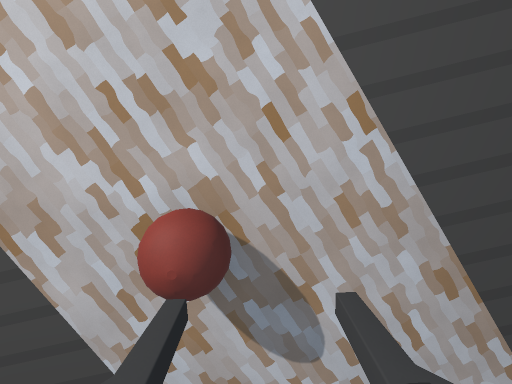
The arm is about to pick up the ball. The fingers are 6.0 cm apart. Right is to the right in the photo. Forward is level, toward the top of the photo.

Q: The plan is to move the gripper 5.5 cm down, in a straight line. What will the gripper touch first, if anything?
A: The ball

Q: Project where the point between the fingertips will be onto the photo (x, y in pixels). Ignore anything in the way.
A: (259, 252)

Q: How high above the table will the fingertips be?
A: 3.9 cm

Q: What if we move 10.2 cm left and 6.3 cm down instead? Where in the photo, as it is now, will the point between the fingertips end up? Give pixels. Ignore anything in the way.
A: (103, 247)
